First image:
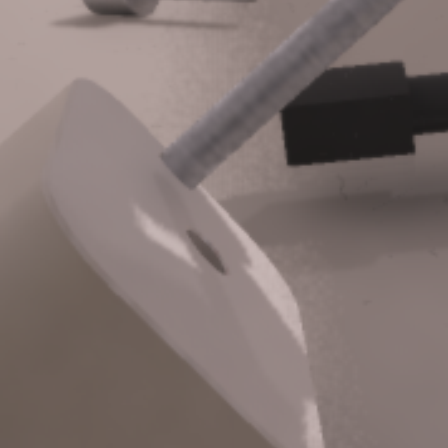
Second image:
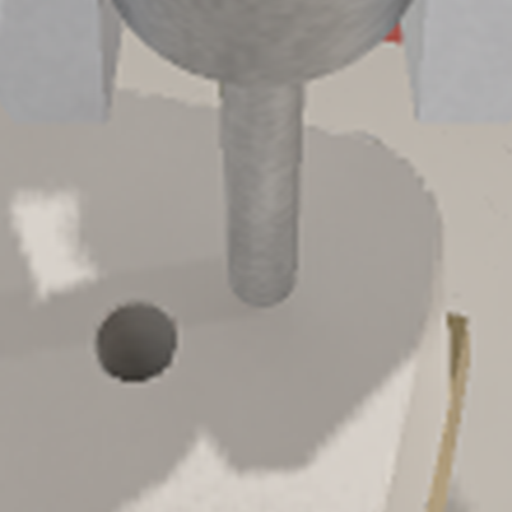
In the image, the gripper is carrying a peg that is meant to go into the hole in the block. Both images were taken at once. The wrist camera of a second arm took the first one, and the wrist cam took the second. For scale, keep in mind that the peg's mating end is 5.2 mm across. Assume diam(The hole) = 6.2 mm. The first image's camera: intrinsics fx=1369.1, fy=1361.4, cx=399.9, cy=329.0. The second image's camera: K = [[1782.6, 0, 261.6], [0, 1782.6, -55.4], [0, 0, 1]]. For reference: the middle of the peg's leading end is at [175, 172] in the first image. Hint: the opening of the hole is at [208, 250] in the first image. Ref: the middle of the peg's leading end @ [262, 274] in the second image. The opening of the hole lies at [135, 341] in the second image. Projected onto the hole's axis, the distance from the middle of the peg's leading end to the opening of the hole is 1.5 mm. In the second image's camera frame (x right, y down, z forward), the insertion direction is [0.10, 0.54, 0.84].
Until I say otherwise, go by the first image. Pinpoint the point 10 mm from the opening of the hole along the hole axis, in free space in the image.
[280, 190]
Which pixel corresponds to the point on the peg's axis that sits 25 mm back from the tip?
[346, 17]
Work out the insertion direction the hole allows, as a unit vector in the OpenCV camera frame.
[-0.77, 0.62, 0.15]
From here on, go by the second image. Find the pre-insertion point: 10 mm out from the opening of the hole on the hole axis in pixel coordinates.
[112, 291]
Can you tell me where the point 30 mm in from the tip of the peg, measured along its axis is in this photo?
[262, 93]
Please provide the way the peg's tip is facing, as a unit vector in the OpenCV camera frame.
[0.00, 0.53, 0.85]
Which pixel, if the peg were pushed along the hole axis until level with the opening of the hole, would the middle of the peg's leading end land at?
[264, 282]
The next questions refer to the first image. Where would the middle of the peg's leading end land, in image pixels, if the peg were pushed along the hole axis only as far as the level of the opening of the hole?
[165, 181]
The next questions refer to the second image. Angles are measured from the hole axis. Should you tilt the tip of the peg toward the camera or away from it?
toward
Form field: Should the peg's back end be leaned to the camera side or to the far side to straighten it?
The back end should be leaned 3° to the far side.
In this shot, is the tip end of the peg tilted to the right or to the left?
It's tilted to the left.
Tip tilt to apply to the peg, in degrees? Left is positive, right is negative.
-5°
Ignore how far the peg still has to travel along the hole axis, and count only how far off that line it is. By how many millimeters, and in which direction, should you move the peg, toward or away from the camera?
1 mm toward the camera
